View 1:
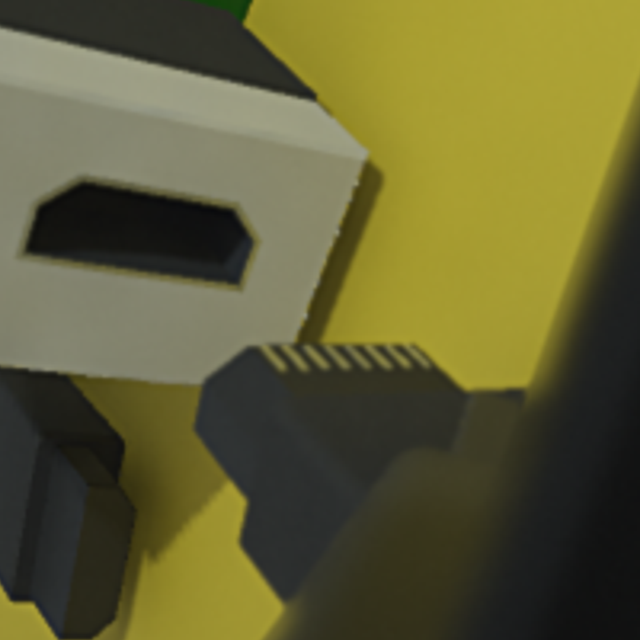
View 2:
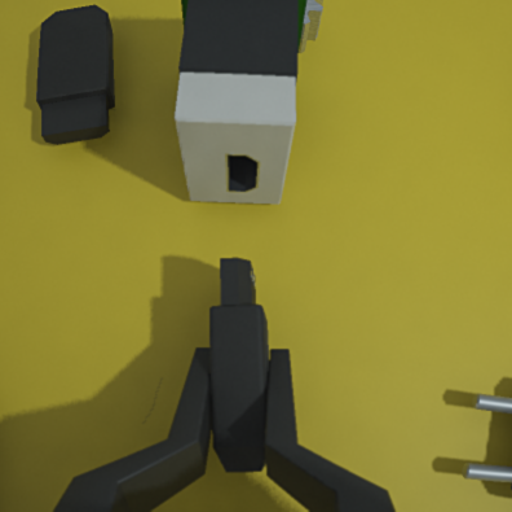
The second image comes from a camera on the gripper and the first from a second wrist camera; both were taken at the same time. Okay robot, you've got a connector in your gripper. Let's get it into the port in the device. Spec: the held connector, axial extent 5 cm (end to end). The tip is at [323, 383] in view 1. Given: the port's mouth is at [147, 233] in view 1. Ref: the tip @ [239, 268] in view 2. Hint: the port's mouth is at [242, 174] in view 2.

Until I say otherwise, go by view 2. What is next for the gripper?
Tilt the connector's rear end 3 degrees left, pivoting on its tip. Turn it 6 degrees clockwise, as seen from its rear end. Shift the connector 6.8 mm toward the camera. Then slide it straight in.
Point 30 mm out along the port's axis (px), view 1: [285, 431]
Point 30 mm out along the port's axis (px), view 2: [238, 289]
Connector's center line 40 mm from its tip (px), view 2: [244, 430]
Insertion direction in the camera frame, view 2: [0.00, -0.92, 0.40]
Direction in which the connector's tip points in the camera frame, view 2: [-0.05, -0.92, 0.38]
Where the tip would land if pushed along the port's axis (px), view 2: [242, 185]
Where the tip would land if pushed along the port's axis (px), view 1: [215, 244]
